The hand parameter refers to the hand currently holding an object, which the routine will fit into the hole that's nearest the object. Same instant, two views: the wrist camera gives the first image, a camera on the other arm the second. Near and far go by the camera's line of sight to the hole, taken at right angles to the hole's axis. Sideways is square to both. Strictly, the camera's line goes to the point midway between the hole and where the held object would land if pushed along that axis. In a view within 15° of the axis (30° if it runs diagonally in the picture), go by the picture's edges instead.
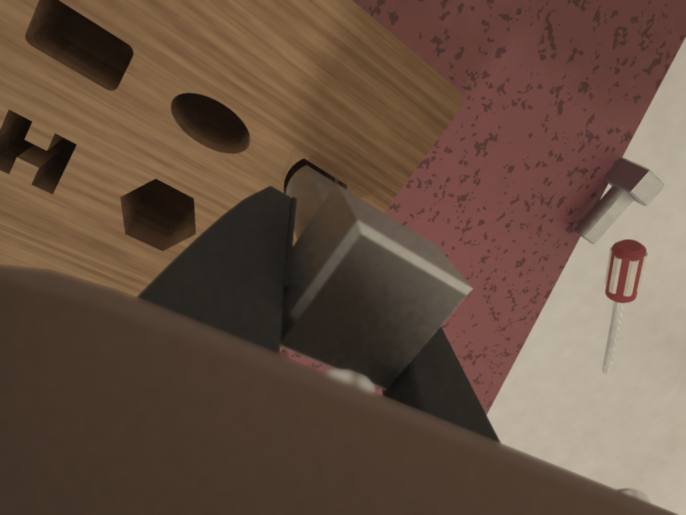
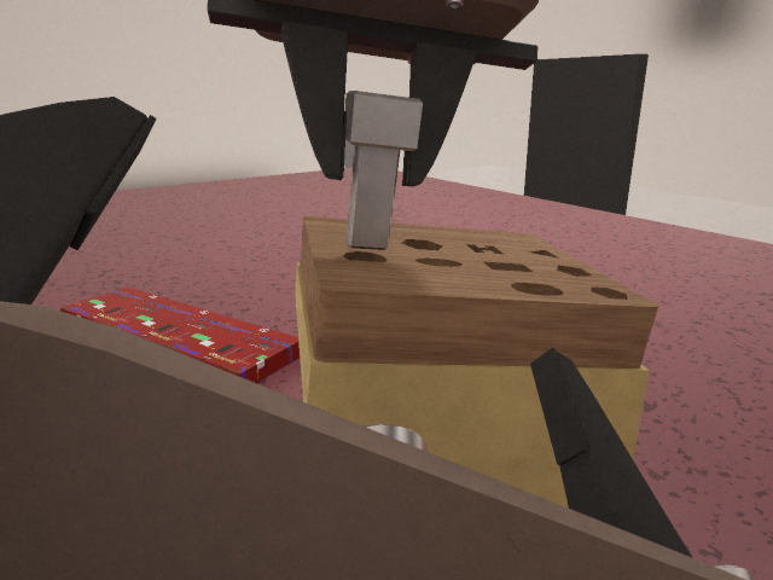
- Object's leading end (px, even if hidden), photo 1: (318, 193)
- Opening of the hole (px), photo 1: (315, 187)
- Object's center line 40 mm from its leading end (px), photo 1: (359, 285)
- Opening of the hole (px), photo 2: (365, 257)
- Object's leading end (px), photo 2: (366, 246)
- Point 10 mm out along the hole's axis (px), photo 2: (368, 229)
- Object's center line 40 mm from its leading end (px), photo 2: (380, 123)
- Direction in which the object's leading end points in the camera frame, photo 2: [-0.12, 0.94, 0.32]
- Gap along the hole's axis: 3.9 mm
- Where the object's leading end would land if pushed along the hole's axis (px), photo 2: (365, 257)
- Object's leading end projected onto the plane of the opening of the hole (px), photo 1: (315, 187)
